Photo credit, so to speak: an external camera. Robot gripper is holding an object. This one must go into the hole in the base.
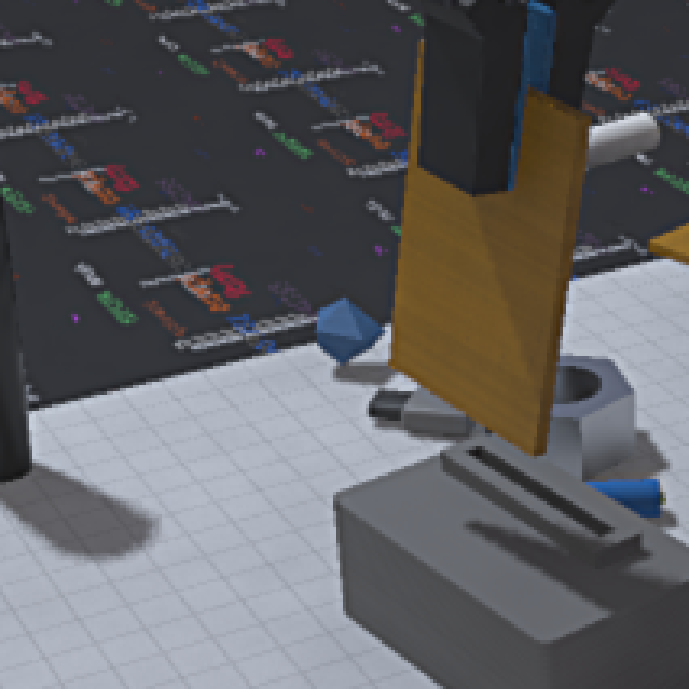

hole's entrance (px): (538,489)
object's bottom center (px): (465,409)
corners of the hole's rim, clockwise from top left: (463,451), (480,445), (616,530), (600,537)
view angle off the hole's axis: 61 degrees
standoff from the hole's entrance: 28 mm
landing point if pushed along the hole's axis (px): (471,513)
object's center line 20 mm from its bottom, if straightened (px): (460,331)
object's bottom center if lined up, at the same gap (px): (533,387)
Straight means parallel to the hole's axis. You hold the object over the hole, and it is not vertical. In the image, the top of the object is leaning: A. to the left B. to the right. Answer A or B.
B
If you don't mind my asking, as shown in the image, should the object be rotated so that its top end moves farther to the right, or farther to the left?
Its top end should move 9° farther to the left.
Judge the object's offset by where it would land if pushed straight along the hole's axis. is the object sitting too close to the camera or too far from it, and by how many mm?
too close to the camera, 10 mm
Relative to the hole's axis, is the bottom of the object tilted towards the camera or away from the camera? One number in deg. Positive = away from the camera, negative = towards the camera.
-2
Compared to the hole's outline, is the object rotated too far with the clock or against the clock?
against
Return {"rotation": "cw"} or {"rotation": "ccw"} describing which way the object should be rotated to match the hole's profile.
{"rotation": "cw"}
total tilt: 9 degrees
